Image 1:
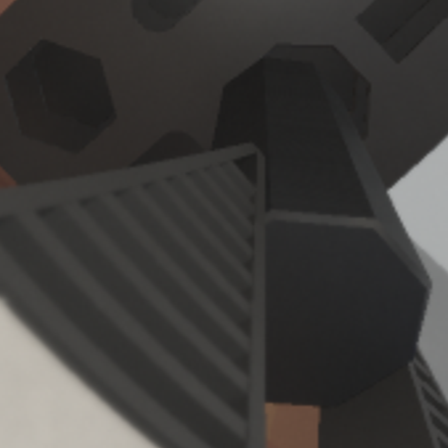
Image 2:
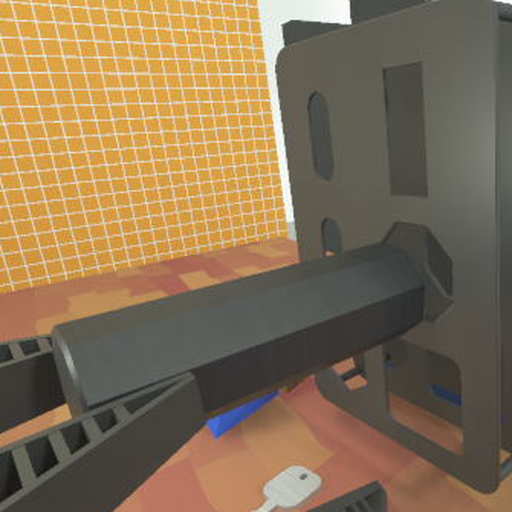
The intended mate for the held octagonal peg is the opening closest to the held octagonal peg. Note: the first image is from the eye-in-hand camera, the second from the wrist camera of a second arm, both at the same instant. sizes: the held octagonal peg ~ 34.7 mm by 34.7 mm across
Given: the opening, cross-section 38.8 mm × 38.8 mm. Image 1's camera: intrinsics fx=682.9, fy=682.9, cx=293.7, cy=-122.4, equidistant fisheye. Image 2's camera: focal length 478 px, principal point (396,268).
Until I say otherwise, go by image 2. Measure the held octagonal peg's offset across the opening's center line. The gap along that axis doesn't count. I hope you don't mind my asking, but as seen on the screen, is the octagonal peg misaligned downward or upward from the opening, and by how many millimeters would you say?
Downward, 2.5 mm

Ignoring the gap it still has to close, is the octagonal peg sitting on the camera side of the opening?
No

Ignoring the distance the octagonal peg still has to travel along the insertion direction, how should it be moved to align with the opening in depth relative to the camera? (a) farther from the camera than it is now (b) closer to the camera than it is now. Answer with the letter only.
b
